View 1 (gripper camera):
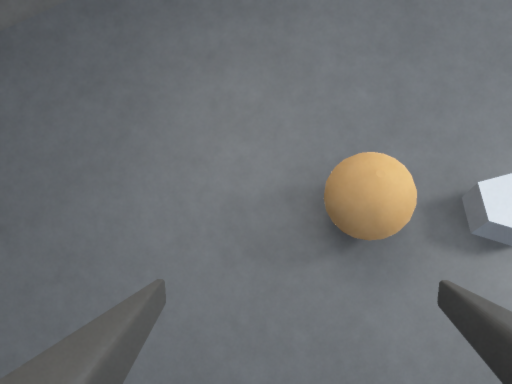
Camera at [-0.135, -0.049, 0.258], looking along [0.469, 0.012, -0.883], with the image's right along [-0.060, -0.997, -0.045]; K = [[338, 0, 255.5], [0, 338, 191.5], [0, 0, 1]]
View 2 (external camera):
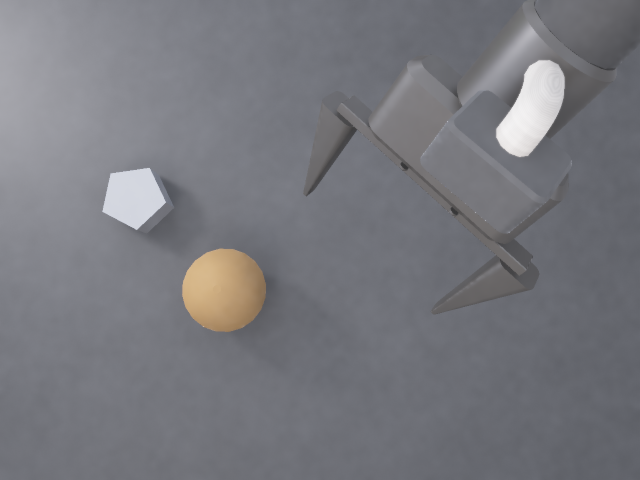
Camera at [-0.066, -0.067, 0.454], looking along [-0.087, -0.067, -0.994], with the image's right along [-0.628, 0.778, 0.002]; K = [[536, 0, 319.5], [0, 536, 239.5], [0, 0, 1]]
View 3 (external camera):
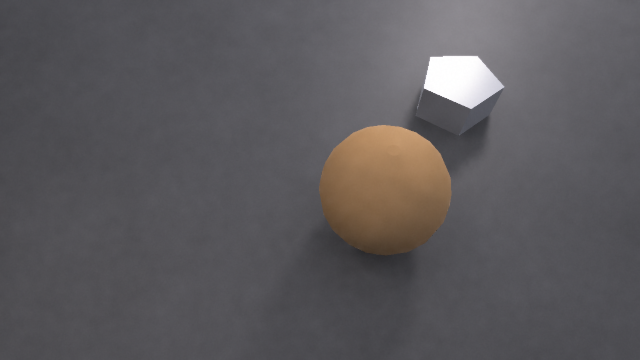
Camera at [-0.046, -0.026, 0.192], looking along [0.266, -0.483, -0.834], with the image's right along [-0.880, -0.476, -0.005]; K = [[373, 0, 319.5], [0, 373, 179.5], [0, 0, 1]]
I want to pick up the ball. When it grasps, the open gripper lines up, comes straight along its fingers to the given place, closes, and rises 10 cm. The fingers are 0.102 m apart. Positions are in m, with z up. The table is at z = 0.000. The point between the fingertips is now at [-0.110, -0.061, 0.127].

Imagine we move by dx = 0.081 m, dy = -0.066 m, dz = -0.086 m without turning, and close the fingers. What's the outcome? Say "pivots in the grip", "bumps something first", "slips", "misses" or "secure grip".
secure grip

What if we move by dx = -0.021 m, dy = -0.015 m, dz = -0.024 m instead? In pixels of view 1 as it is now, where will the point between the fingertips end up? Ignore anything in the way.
[338, 354]

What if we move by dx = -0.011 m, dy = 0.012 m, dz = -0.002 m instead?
[270, 324]
